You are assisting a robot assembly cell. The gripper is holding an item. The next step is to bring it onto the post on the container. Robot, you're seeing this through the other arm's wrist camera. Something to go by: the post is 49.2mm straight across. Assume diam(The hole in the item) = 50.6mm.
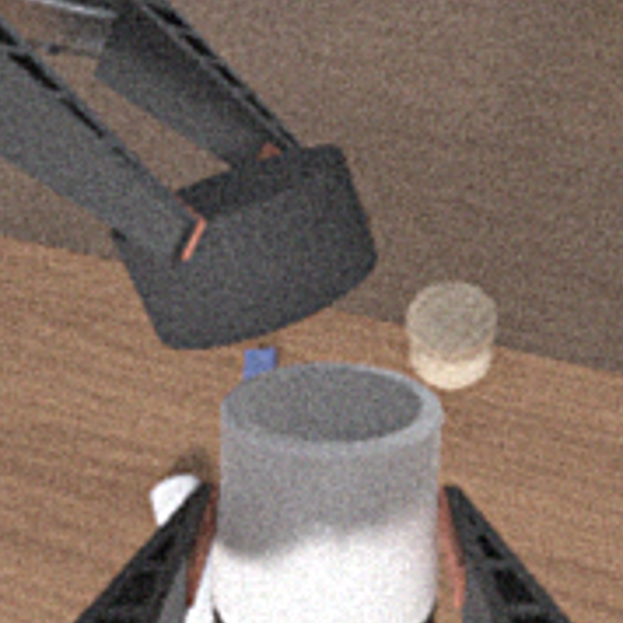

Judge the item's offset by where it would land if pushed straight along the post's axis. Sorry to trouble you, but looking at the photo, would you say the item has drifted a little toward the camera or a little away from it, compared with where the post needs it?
away

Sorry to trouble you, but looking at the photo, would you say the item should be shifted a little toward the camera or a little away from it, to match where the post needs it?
toward

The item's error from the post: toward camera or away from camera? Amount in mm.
Away from camera, 13 mm.

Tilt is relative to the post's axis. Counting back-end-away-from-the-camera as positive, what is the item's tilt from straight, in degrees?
-4 degrees

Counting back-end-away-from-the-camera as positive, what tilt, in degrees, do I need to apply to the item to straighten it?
4 degrees

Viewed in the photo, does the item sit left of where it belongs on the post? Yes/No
Yes

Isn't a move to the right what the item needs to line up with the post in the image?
Yes

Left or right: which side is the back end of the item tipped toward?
Left
